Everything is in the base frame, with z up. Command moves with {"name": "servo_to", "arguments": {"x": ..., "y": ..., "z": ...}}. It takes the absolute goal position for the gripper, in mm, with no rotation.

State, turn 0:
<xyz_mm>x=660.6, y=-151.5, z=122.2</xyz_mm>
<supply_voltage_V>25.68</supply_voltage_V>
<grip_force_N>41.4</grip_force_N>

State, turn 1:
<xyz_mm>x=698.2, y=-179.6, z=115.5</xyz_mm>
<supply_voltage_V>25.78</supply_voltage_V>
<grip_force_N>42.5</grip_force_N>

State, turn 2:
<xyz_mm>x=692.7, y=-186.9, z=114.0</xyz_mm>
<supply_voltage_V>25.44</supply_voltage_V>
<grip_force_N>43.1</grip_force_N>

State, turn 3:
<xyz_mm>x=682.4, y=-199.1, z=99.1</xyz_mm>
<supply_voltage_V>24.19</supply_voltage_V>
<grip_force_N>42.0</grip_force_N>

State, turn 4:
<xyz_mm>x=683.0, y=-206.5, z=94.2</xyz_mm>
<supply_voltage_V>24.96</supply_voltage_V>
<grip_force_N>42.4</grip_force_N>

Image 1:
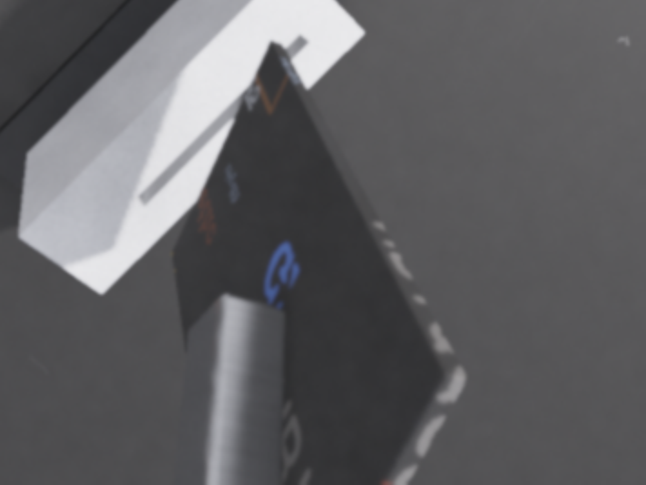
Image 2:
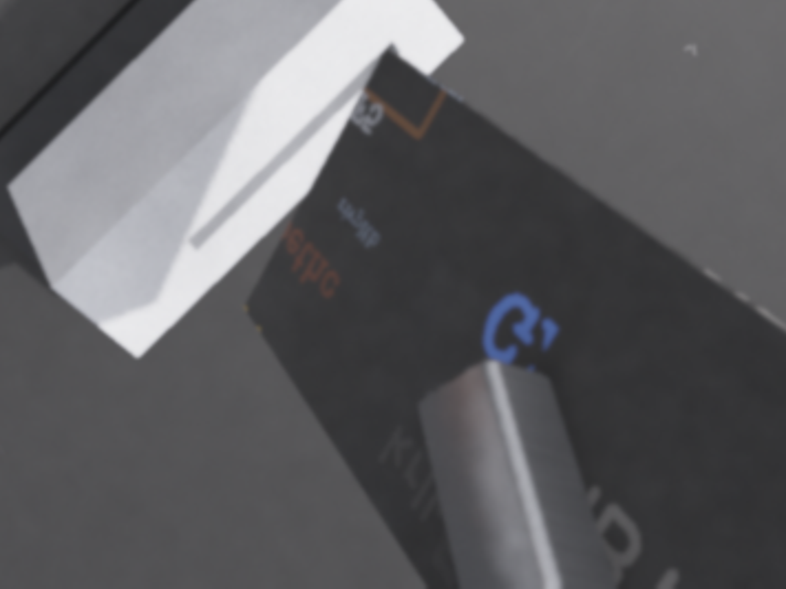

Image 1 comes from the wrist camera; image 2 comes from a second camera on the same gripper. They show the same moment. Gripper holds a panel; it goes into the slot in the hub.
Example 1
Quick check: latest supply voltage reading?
24.96 V
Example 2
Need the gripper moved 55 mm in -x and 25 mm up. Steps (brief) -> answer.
Now at x=683.0, y=-206.5, z=94.2
Move by x=-55.0, y=0.0, z=25.0
x: 683.0 - 55.0 = 628.0
y: -206.5 + 0.0 = -206.5
z: 94.2 + 25.0 = 119.2
Final answer: {"name": "servo_to", "arguments": {"x": 628.0, "y": -206.5, "z": 119.2}}
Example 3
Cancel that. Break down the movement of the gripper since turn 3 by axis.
x=0.6, y=-7.4, z=-4.9
